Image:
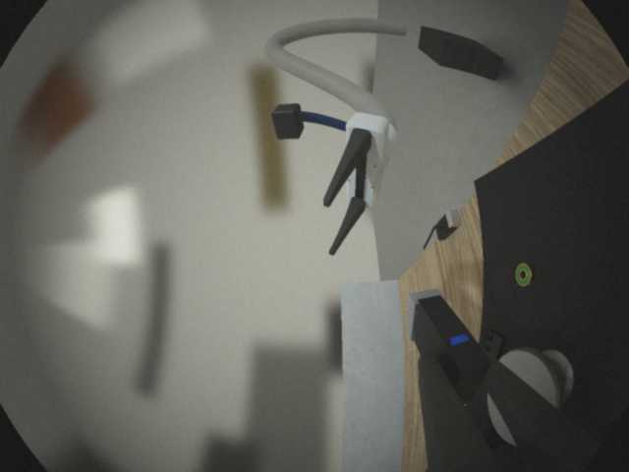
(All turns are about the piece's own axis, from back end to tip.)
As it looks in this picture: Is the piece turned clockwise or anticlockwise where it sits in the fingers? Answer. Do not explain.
Anticlockwise
